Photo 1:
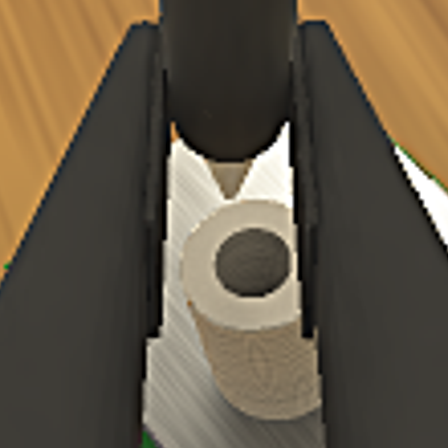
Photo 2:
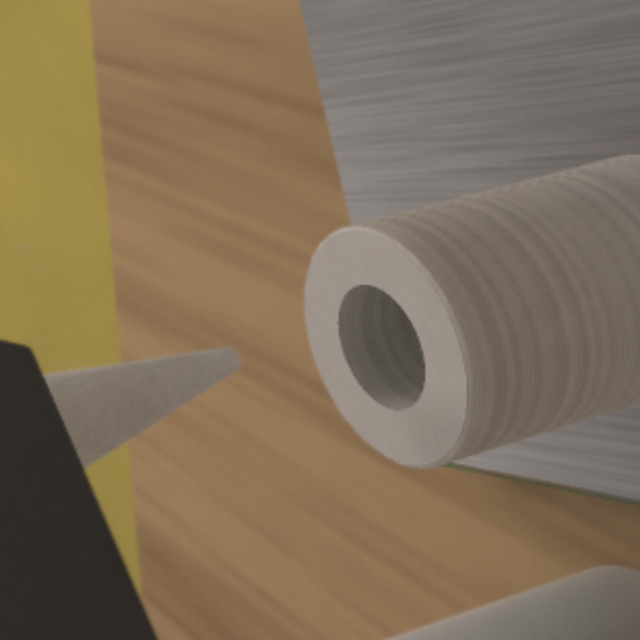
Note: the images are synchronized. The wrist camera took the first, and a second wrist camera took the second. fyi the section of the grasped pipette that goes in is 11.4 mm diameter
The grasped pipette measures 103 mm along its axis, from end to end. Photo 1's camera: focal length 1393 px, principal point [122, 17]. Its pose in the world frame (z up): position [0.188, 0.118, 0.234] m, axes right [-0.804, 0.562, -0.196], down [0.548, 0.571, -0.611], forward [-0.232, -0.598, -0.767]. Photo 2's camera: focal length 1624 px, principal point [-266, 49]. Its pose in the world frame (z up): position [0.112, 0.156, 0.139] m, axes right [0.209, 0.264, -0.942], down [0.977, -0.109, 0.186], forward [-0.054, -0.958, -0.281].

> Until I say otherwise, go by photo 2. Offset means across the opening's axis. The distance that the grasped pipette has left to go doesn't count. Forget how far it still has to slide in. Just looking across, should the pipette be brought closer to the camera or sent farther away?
closer
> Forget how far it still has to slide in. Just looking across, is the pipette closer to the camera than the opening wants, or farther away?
farther away
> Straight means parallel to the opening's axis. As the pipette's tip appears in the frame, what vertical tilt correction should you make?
Tip tilted down
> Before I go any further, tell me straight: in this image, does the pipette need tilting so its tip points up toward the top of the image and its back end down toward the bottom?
No
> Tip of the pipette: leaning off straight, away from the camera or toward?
Away
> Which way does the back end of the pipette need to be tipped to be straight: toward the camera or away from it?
The back end needs to be tipped away from the camera.
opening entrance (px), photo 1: [253, 262]
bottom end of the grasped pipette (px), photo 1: [229, 193]
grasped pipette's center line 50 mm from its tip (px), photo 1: [228, 44]
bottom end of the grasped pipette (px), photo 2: [230, 359]
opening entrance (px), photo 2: [380, 347]
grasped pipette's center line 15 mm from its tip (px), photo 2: [112, 403]
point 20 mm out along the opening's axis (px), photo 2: [194, 400]
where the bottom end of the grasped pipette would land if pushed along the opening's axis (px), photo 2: [343, 327]
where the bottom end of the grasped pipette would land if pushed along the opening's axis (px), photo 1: [241, 235]
